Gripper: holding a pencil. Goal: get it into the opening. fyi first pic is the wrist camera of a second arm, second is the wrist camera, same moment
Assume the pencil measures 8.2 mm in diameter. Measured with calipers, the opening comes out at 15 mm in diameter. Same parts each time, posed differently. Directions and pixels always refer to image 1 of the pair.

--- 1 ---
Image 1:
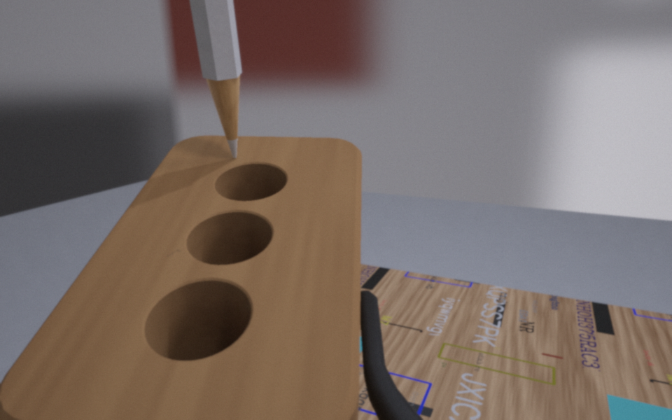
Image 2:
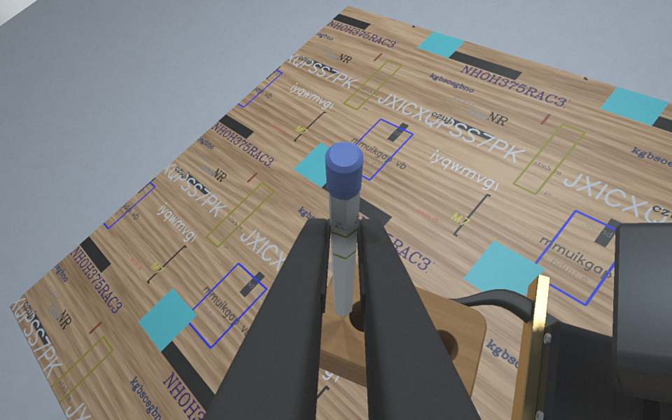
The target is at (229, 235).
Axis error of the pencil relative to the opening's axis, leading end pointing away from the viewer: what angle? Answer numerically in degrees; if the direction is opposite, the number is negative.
-4
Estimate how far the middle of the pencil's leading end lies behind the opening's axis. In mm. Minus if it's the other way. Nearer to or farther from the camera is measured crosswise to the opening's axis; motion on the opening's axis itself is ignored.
27.9
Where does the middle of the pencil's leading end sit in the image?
(234, 157)
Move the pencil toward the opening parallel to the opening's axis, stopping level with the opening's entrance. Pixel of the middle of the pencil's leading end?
(235, 158)

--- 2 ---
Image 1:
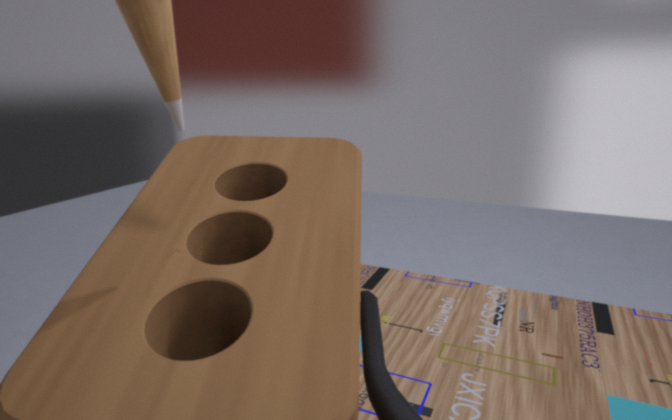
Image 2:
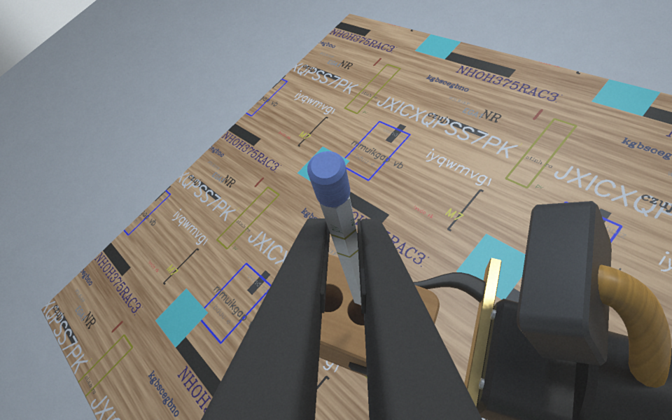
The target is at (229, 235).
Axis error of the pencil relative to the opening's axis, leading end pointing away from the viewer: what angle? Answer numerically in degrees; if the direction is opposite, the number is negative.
-6
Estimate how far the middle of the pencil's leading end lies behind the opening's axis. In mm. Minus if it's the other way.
-0.1
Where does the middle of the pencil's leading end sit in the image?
(181, 130)
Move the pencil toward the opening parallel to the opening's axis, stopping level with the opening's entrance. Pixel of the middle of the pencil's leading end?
(206, 240)

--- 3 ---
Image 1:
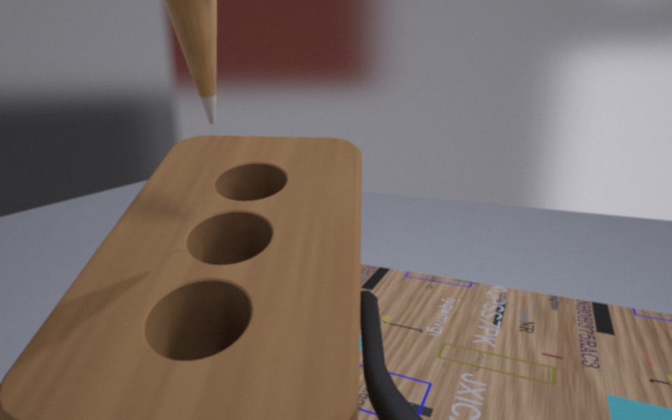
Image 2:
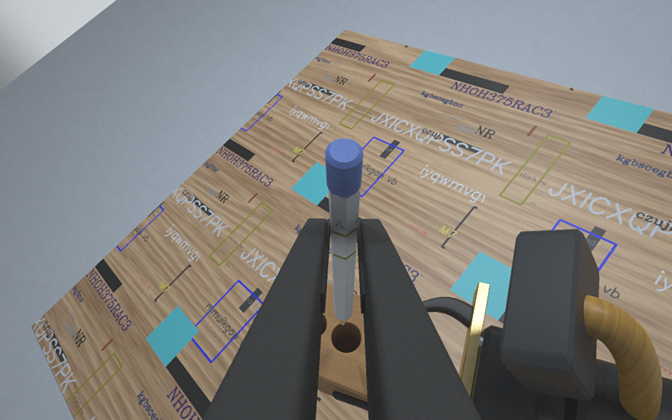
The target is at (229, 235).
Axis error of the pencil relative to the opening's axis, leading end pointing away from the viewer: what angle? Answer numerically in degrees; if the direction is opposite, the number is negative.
0
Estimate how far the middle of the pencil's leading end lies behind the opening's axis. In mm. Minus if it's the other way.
1.7
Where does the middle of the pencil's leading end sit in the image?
(212, 123)
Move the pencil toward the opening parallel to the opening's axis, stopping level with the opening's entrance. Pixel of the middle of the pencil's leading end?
(231, 229)
